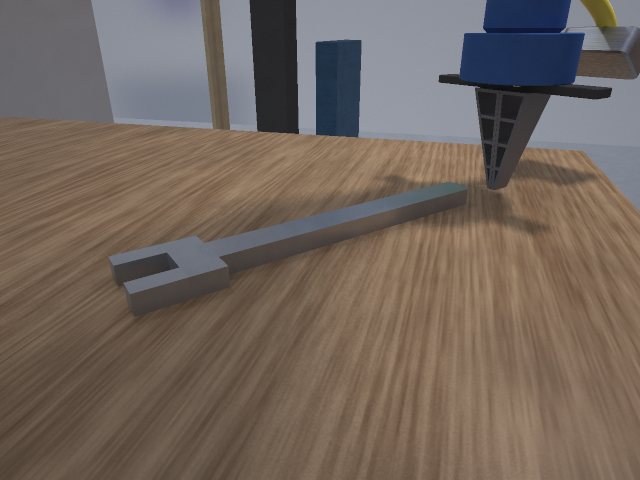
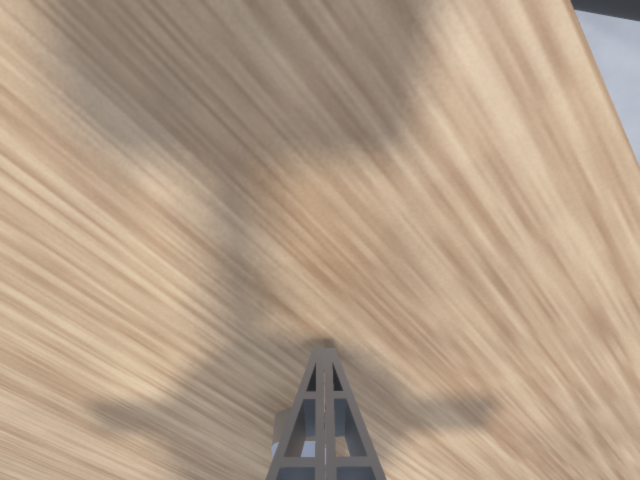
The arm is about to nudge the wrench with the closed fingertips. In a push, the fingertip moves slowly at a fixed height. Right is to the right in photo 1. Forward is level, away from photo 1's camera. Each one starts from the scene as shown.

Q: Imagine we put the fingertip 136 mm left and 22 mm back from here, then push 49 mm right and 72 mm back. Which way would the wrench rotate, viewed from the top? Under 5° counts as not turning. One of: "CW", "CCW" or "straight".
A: CW

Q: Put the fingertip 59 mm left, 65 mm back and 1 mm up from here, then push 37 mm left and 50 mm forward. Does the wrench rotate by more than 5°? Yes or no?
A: Yes

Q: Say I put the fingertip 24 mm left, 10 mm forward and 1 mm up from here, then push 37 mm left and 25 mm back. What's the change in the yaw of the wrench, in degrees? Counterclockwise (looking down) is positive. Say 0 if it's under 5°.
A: 0
